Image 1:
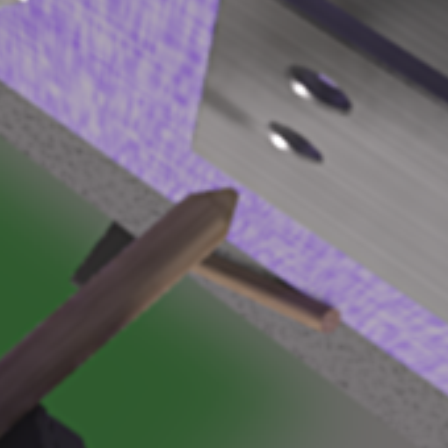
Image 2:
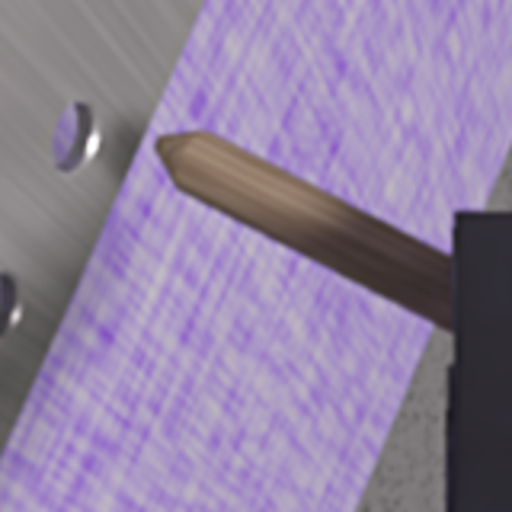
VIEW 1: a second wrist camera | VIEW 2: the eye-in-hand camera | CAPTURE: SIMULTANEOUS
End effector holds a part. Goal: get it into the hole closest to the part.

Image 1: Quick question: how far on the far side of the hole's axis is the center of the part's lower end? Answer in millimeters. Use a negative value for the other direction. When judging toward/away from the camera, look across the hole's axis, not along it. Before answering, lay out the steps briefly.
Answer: Image 1: leading end at x=234, y=192, hole at x=294, y=143
Image 2: leading end at x=157, y=142, hole at x=75, y=138
Let g be the gap along the axis, d the offset away from image 1's camera, and s the offset to the right in image 1
s ≈ -1.8 mm
In image 1 it looks 7.4 mm out along the axis: 0.96 g + 0.28 d = 7.4
In image 2 it looks -1.9 mm across the axis (down is positive): -0.93 d - 0.36 s = -1.9
Solving: g = 6.9 mm, d = 2.7 mm
Answer: +2.7
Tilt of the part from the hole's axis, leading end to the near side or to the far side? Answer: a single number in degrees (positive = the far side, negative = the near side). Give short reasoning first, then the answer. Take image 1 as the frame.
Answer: If it were straight, the part would be seen about 77° from end-on
It's seen about 70° from end-on
Its tail end leans 77 - 70 = 7° to the near side, so its leading end points to the far side
Answer: +7
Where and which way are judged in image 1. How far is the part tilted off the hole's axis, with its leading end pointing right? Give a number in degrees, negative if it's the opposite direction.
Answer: +11
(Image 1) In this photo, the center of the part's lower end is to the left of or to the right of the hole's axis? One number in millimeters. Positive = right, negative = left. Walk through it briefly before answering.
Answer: Leading end at x=234, y=192, hole at x=294, y=143
Gap along the axis ≈ 6.9 mm
Pushed straight in, it lands at x=275, y=139
Its miss has a component of 17.5 px left
Scale that way ≈ 9.44 px/mm
Offset = 17.5 / 9.44 = 1.9 mm
Answer: -1.9
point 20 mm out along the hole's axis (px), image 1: x=175, y=297
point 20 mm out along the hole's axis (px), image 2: x=263, y=194
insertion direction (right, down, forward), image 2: [-0.90, -0.31, 0.31]
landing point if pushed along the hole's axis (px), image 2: x=95, y=123
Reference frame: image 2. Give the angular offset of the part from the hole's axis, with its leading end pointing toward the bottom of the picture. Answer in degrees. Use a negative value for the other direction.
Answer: -10
